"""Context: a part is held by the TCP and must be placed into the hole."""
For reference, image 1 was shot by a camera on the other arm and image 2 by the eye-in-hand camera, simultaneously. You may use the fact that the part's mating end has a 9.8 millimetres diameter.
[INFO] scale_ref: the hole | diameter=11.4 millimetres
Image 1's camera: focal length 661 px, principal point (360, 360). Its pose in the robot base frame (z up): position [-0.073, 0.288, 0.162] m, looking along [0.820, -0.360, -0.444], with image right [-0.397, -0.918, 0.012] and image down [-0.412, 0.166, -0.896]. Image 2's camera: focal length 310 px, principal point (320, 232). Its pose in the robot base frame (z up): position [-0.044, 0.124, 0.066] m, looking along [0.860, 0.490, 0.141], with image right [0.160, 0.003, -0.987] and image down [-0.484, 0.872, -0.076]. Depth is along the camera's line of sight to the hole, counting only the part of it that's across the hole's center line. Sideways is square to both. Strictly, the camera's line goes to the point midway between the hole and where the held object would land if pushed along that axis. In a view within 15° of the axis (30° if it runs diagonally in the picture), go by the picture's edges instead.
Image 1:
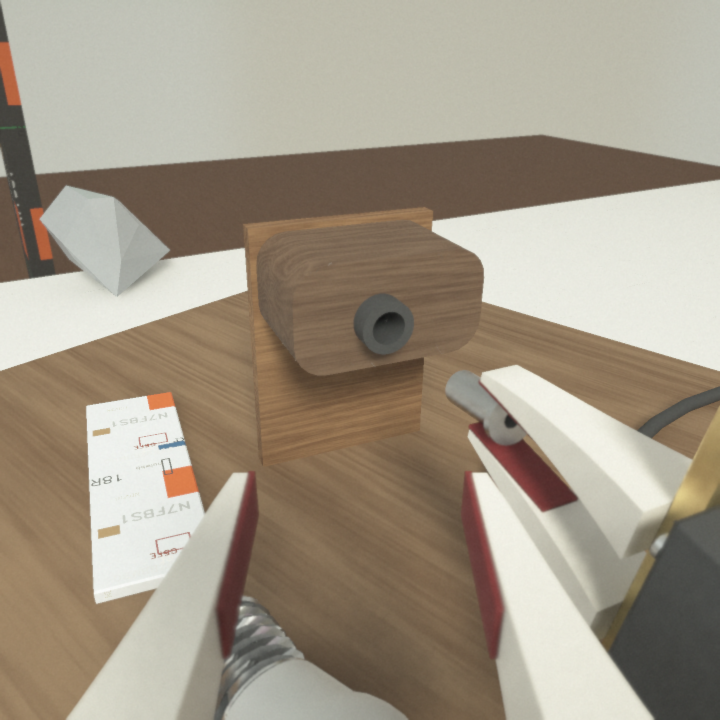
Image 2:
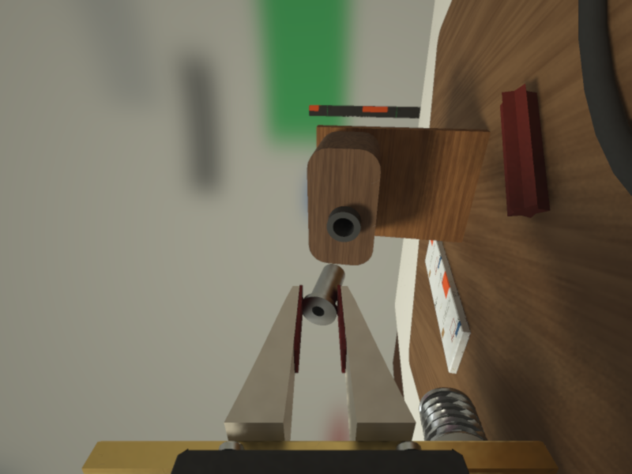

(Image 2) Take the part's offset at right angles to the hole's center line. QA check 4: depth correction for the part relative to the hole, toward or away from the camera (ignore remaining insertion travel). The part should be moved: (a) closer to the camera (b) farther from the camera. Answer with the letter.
b
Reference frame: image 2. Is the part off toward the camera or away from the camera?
toward the camera
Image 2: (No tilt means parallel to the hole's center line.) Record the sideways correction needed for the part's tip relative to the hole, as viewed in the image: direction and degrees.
Left, 7°
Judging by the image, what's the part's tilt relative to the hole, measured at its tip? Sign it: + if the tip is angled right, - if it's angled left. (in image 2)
7°
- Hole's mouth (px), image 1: (388, 328)
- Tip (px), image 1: (461, 387)
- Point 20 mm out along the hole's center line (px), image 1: (418, 353)
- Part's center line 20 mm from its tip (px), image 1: (505, 415)
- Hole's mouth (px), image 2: (343, 227)
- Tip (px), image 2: (333, 273)
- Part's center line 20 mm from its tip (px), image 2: (320, 306)
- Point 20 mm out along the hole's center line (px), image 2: (339, 247)
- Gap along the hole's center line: 42.5 mm
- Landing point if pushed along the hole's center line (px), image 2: (343, 225)
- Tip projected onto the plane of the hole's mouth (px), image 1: (391, 328)
